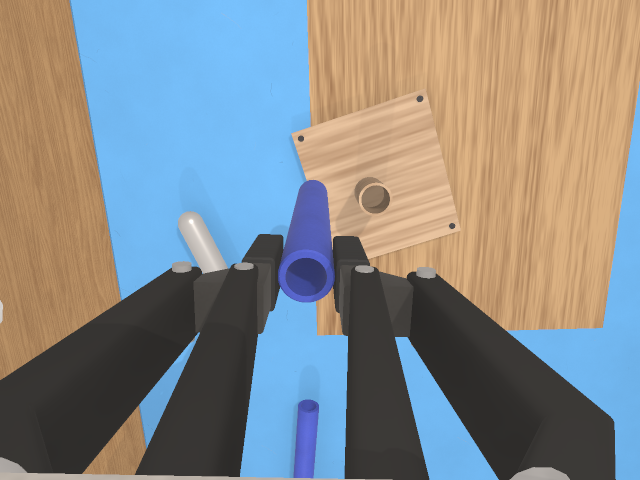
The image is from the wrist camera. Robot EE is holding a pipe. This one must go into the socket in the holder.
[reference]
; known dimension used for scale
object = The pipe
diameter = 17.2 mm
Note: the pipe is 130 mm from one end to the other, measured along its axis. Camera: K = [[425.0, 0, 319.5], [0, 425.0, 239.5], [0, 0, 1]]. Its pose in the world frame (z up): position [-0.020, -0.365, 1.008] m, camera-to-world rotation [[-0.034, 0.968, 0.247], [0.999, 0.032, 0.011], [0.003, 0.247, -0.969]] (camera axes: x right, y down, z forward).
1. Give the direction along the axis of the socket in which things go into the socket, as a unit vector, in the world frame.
[0.00, 0.00, -1.00]
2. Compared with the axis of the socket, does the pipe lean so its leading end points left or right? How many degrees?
0°
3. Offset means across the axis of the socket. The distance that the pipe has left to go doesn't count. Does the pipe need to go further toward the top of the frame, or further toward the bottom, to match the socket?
Further toward the bottom
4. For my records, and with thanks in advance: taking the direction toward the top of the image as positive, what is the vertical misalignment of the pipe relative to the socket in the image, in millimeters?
+6 mm
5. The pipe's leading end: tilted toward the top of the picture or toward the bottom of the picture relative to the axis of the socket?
Up
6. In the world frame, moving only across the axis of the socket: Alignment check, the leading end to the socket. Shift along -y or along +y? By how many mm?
+y, 40 mm
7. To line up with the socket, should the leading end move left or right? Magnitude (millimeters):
Right, 40 mm
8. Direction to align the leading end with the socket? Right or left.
Right
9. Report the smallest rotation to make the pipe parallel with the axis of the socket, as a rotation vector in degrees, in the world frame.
[0, -3, 0]
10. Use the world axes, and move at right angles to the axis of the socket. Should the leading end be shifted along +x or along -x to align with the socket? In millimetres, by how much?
+x, 5 mm
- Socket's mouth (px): (375, 199)
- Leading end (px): (312, 194)
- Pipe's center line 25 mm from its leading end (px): (312, 203)
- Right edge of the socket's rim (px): (389, 199)
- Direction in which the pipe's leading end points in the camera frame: [0.00, -0.29, 0.96]
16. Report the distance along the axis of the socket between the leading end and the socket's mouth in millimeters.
Hard to tell when looking along the axis: roughly 0 to 25 mm. A look from the side would help.
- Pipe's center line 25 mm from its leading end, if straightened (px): (312, 200)
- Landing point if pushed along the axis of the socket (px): (313, 189)
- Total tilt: 3°
